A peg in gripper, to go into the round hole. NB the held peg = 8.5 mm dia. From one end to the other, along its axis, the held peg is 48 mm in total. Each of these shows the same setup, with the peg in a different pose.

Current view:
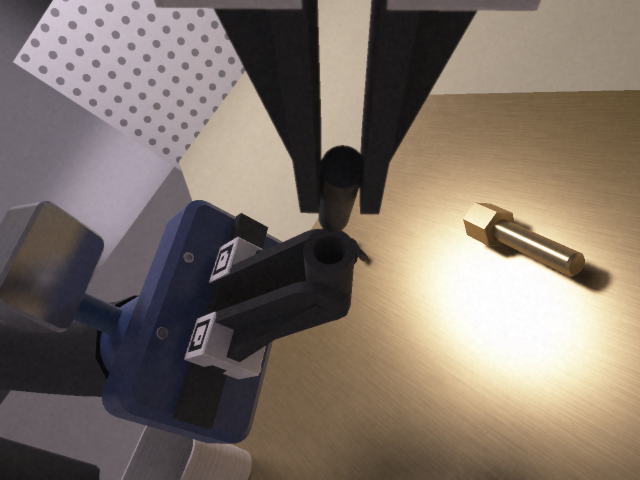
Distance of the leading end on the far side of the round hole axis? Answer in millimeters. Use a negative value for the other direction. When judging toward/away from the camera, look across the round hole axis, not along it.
+2.6
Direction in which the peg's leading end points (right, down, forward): [-0.01, 0.15, 0.99]
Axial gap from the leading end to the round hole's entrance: 14.2 mm

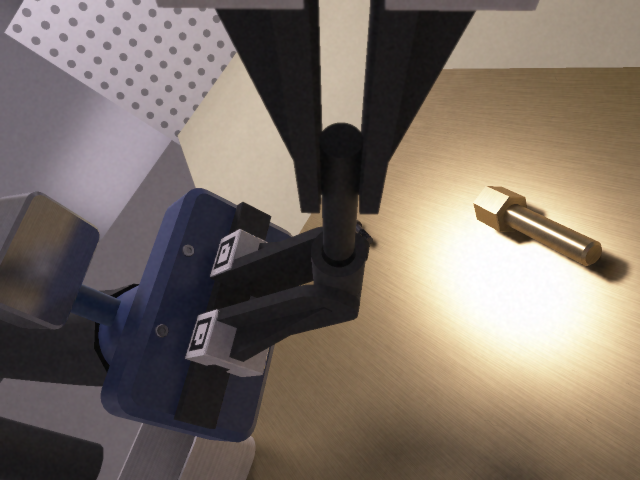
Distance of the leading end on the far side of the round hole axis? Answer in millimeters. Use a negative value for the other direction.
0.0
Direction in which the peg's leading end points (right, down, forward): [0.02, 0.43, 0.90]
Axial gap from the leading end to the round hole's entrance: 3.1 mm
